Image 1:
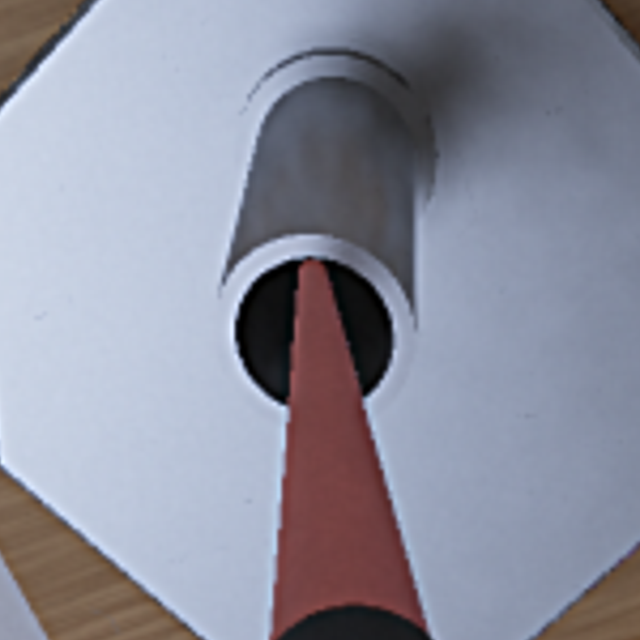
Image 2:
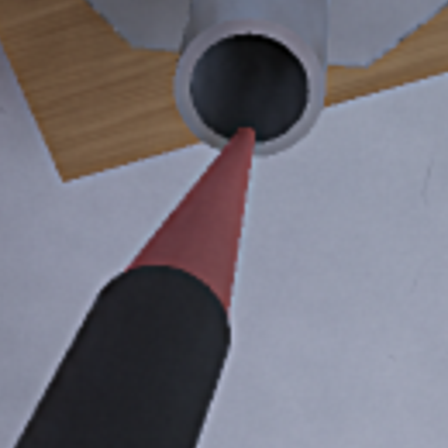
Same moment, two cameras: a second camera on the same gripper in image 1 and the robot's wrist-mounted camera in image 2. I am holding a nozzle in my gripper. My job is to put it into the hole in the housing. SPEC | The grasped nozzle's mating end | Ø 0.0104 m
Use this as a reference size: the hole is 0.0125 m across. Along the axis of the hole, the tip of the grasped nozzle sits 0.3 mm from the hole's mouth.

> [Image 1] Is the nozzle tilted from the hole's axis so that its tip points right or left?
left
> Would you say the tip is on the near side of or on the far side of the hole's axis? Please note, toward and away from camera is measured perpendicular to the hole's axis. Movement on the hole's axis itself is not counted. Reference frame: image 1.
near side
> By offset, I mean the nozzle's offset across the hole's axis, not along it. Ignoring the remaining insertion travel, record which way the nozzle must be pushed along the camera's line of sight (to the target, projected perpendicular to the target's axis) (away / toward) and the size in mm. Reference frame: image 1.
Away, 5.2 mm
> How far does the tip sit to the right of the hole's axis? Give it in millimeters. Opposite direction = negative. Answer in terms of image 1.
-0.8
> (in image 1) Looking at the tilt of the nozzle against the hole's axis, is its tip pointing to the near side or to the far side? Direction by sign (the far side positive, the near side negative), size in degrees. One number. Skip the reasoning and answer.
-9
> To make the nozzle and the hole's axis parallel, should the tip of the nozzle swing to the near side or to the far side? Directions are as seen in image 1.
far side
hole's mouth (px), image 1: (314, 336)
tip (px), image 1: (312, 271)
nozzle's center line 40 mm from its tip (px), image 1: (341, 557)
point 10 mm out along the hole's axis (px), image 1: (309, 379)
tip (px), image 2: (245, 136)
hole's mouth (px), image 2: (249, 89)
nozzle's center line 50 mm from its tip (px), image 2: (167, 313)
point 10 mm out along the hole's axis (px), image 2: (243, 132)
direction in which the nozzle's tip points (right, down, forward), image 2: [0.15, -0.43, 0.89]
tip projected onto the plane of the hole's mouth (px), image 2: (246, 134)
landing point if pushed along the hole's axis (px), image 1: (312, 270)
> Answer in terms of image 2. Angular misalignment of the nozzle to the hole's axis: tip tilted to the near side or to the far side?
far side
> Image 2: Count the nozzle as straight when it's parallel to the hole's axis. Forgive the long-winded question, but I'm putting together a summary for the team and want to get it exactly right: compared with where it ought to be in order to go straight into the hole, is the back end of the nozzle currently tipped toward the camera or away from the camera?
Toward
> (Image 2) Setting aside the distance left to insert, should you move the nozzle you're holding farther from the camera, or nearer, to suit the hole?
Nearer
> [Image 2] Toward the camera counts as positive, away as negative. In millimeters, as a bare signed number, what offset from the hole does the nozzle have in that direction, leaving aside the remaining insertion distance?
-5.2
